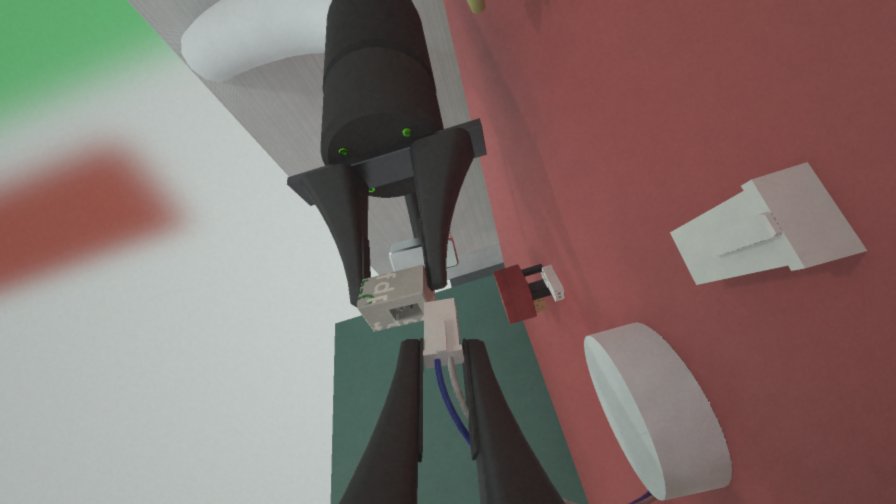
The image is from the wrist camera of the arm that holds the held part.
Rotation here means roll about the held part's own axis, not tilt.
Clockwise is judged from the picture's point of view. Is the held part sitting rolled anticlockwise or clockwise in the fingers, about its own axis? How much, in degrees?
13° anticlockwise
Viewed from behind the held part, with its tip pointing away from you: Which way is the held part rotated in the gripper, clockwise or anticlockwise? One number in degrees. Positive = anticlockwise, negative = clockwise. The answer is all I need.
13
